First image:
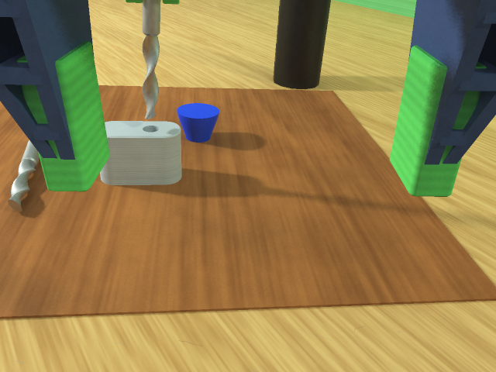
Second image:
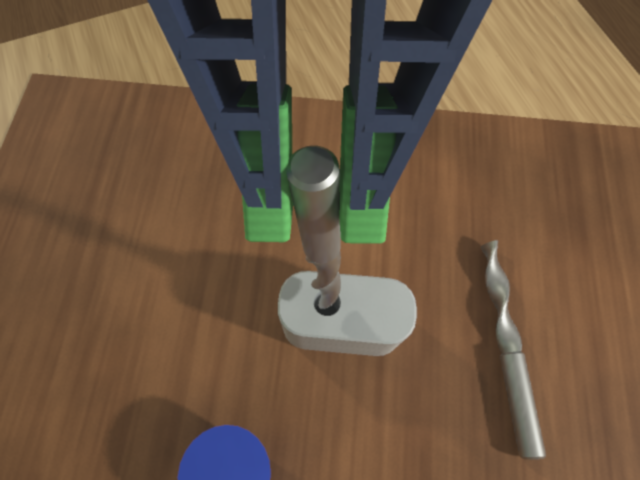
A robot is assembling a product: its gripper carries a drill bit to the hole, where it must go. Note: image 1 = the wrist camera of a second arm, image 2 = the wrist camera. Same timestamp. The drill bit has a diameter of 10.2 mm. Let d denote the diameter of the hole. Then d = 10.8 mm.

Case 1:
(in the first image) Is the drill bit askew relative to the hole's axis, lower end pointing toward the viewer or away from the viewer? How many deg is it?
1.0° away
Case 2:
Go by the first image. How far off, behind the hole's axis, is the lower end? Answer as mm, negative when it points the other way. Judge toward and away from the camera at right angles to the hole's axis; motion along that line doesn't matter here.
0.0
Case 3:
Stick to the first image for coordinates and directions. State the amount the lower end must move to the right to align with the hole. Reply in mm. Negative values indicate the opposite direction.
0.0
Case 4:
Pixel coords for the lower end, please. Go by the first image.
(150, 116)
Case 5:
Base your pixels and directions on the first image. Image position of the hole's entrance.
(150, 128)
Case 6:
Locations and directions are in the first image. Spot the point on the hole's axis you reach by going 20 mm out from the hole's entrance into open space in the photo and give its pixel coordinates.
(149, 99)
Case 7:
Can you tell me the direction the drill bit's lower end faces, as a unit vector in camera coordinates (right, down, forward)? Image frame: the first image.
[-0.12, 0.85, 0.51]
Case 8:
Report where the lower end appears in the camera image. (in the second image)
(327, 297)
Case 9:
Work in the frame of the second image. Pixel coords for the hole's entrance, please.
(327, 302)
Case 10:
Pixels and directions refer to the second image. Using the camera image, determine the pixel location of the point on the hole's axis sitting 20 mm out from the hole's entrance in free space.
(328, 289)
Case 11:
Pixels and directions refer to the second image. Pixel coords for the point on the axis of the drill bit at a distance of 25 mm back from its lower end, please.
(325, 276)
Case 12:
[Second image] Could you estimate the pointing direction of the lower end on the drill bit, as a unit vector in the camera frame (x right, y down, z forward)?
[0.06, 0.39, 0.92]
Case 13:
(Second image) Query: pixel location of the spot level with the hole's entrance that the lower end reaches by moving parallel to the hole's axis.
(327, 302)
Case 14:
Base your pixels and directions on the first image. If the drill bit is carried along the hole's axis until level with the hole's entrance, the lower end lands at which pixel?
(150, 128)
